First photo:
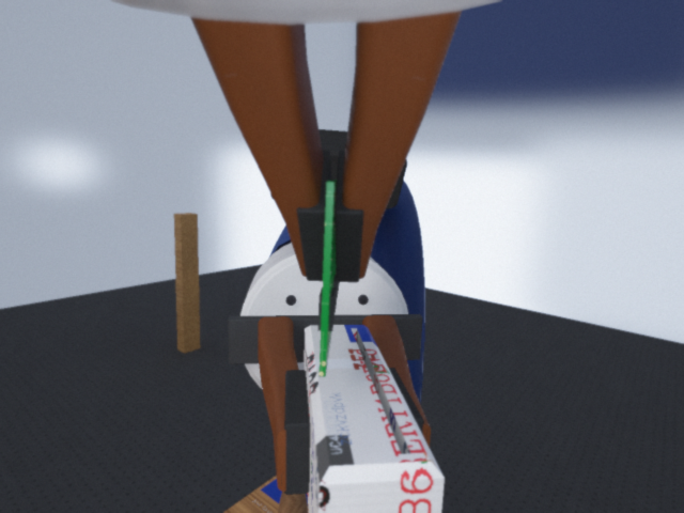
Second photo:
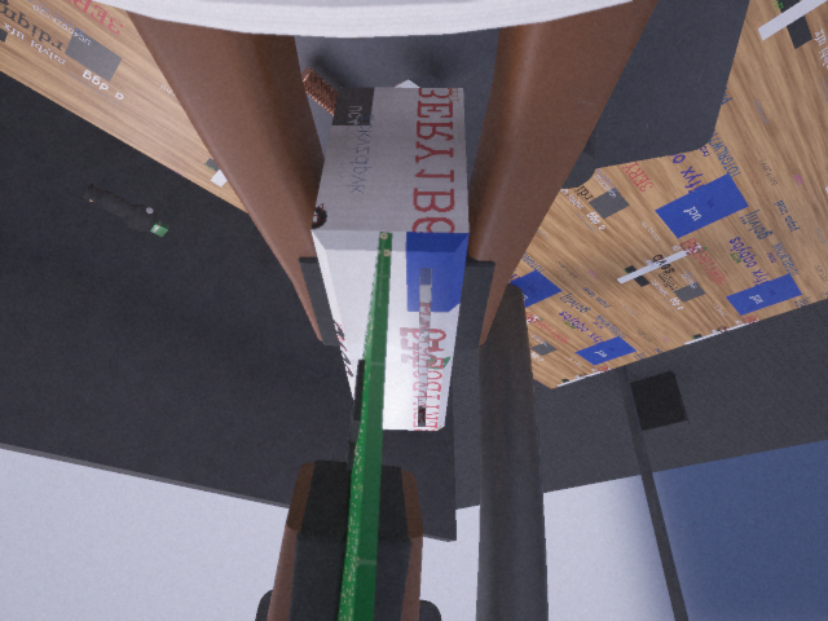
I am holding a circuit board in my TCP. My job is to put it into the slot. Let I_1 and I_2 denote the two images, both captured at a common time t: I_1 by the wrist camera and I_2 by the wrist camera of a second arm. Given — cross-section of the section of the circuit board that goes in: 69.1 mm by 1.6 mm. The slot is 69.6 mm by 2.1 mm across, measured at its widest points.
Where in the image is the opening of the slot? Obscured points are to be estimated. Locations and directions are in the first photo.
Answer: [372, 373]
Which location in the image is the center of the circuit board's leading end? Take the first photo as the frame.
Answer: [330, 325]
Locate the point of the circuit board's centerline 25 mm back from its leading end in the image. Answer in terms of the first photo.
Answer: [334, 247]
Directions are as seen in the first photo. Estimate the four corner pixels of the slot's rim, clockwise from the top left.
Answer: [351, 329], [357, 329], [409, 450], [399, 451]
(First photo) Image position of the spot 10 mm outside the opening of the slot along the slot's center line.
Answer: [374, 339]
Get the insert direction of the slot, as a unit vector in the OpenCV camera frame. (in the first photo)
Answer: [-0.03, 0.98, 0.18]
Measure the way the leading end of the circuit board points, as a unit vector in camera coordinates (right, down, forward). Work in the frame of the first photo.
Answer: [-0.05, 0.98, 0.19]
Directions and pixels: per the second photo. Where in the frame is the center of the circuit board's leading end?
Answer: [366, 360]
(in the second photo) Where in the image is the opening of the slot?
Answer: [423, 368]
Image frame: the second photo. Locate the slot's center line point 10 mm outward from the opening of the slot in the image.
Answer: [422, 412]
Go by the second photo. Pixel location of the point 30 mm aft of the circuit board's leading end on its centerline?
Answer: [352, 543]
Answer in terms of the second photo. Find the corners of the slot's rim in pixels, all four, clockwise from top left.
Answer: [419, 271], [432, 271], [425, 425], [417, 425]
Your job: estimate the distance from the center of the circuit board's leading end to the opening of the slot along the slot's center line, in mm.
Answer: 7.8 mm
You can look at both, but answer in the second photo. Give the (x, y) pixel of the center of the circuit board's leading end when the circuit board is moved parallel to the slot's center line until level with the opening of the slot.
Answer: [369, 323]
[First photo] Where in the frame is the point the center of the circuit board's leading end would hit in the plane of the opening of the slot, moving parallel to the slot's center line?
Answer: [330, 348]
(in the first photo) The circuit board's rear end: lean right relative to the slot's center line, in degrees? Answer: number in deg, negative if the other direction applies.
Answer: 1.1
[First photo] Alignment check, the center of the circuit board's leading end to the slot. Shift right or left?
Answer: Right
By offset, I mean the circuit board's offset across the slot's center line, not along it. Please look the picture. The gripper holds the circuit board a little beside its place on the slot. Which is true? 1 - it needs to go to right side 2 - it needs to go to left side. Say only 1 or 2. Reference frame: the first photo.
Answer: 1
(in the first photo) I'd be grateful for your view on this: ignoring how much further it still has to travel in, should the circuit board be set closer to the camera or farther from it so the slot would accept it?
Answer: closer
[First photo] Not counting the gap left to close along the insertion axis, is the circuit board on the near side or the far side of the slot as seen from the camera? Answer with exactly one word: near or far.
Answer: far
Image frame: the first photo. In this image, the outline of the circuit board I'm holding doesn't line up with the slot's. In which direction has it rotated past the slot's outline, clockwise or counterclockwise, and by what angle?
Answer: Clockwise, 8.8°.
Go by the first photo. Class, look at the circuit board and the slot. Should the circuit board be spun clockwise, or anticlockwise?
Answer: anticlockwise
